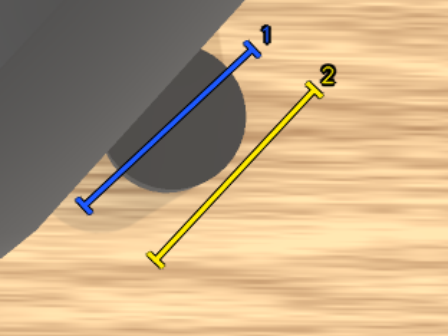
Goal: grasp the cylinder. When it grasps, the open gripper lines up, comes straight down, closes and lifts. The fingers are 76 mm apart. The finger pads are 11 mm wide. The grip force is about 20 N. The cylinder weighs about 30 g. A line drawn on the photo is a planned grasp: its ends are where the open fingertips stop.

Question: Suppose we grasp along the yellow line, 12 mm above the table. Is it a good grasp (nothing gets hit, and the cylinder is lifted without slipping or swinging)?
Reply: No
